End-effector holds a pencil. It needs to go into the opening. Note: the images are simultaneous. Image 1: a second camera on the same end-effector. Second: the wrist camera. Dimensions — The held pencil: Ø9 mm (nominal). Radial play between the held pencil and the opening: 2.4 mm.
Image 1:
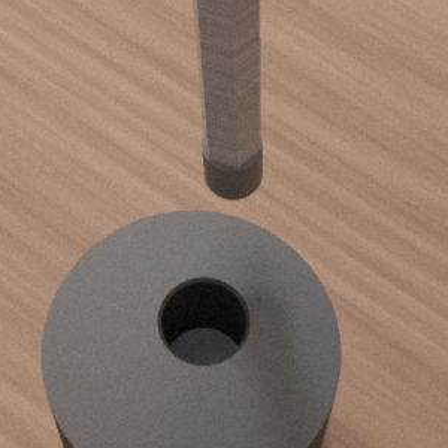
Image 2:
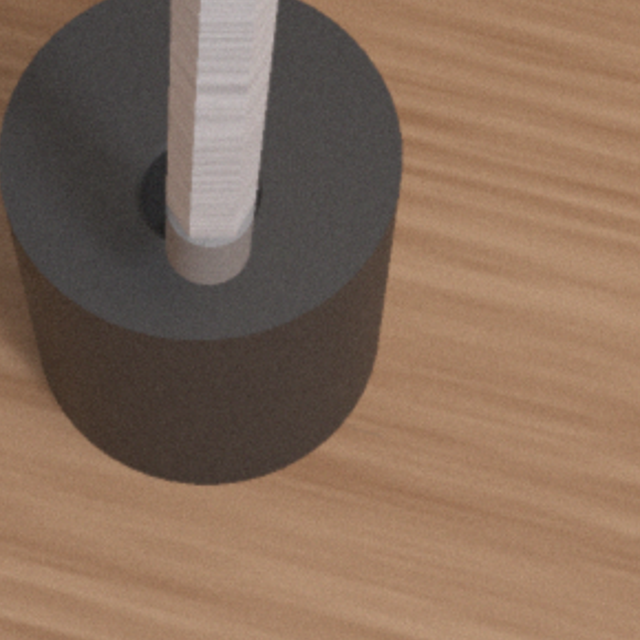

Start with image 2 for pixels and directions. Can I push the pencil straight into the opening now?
No. Tilt the pencil's upper end 2.5° to the left, pivoting on its bottom. Shift the pencil 16.9 mm further from the camera. Then push it straight in.
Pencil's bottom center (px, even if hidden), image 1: [233, 176]
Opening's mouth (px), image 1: [203, 321]
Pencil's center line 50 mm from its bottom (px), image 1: [226, 4]
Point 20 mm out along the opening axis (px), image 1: [203, 278]
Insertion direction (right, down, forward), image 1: [-0.01, 0.45, 0.90]
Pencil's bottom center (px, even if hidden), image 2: [207, 249]
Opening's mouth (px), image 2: [198, 191]
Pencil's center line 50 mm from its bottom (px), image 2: [223, 22]
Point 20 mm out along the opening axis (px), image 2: [194, 113]
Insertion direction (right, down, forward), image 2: [0.00, 0.41, 0.91]
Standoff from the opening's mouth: 21.1 mm
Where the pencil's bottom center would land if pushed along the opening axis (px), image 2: [210, 323]
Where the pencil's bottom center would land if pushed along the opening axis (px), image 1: [231, 227]
